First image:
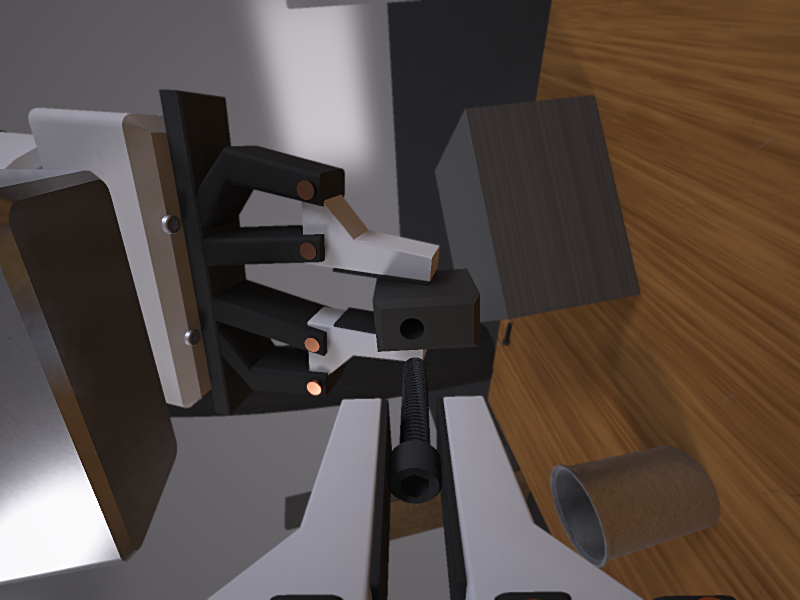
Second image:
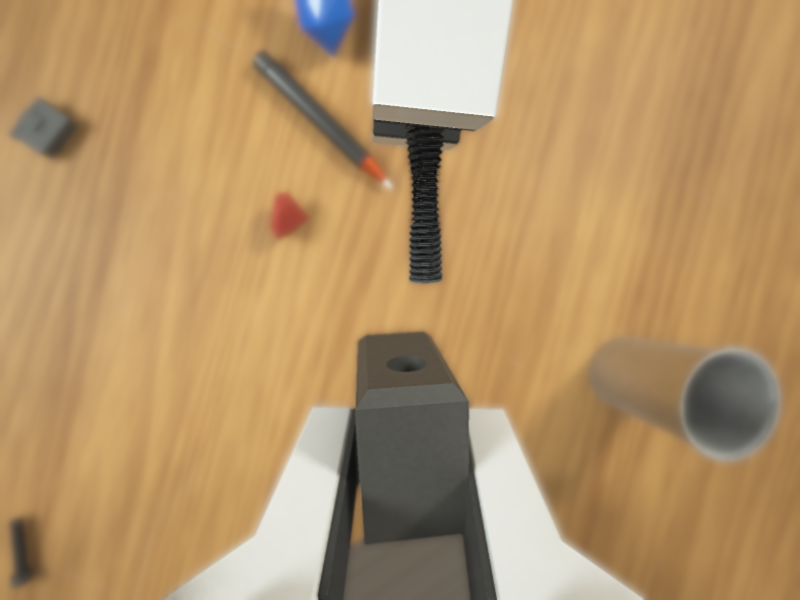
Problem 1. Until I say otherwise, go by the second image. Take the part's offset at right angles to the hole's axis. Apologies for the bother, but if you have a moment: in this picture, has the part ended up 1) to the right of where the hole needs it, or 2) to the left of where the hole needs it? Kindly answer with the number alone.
1
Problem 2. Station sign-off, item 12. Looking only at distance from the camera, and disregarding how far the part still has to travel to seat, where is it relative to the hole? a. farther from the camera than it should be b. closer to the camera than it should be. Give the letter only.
a
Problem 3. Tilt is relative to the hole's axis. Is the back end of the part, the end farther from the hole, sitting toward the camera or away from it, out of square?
Toward the camera
